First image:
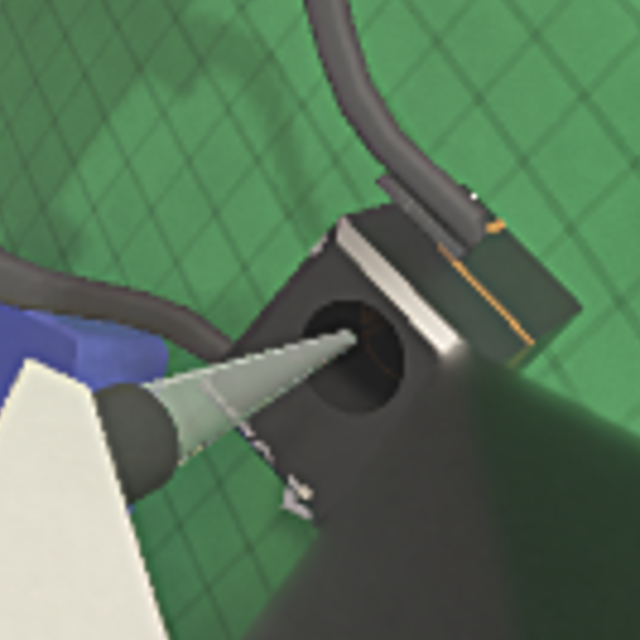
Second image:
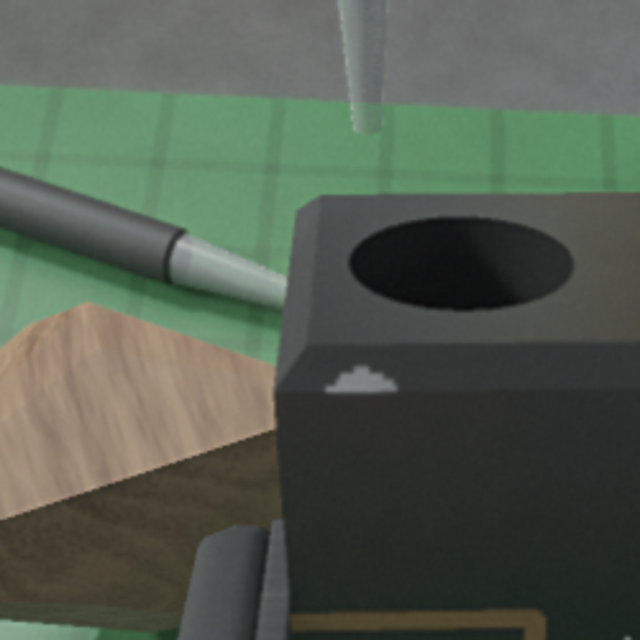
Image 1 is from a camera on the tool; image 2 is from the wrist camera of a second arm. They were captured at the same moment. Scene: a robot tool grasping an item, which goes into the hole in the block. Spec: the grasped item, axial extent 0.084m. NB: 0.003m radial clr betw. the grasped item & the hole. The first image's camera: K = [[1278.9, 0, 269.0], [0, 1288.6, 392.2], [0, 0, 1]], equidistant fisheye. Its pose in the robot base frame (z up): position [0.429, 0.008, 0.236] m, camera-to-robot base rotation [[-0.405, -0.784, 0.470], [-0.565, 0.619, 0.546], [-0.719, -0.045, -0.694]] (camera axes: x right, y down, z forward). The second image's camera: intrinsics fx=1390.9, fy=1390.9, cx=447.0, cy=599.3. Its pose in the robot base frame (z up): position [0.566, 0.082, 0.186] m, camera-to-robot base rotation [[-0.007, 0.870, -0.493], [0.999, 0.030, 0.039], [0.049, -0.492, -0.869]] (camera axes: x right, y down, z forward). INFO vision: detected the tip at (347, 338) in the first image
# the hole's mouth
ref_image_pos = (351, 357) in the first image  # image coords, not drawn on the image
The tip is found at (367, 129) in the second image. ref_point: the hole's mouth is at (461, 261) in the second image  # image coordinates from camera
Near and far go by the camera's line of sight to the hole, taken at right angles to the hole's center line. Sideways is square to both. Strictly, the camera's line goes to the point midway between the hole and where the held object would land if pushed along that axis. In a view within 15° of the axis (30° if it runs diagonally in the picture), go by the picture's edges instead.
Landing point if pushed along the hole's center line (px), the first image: (378, 324)
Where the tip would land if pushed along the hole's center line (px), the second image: (371, 263)
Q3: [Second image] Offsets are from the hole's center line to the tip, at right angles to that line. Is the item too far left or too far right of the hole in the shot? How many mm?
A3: Left, 5.8 mm
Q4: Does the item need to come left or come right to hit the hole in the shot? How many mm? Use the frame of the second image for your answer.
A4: Right, 5.8 mm
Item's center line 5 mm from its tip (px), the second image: (365, 43)
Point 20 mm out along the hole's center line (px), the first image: (273, 395)
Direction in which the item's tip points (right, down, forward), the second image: [-0.01, 0.79, 0.61]
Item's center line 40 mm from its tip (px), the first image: (154, 427)
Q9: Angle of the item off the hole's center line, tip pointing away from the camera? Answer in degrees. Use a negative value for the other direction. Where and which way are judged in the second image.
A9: 0
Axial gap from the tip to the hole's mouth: 8.6 mm
